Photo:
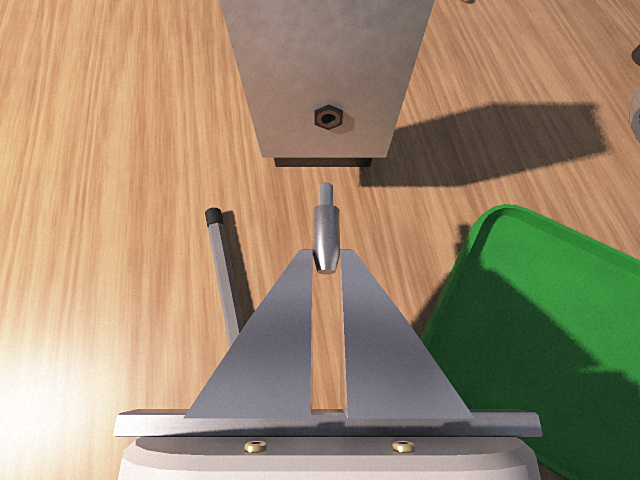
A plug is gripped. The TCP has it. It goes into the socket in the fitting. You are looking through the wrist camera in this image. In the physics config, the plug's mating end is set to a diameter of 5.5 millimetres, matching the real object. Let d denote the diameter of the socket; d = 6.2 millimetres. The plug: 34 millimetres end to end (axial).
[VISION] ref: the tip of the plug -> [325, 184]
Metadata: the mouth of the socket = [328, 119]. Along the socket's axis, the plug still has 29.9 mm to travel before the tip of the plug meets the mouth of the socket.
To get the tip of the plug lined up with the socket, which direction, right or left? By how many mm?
Right, 1.3 mm
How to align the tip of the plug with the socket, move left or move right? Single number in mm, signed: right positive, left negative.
1.3
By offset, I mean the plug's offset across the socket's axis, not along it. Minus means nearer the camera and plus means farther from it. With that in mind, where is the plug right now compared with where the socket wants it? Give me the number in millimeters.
+1.8 mm
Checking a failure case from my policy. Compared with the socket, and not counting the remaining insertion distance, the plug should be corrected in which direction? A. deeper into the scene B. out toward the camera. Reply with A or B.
B
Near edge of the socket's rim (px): [328, 113]
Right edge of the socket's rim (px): [336, 119]
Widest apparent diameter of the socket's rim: 15 px
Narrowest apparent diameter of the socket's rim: 11 px
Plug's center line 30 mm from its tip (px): [326, 259]
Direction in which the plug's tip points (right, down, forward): [0.00, -0.93, 0.37]
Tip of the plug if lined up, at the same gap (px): [329, 182]
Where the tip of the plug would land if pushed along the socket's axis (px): [325, 122]
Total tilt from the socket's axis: 0°
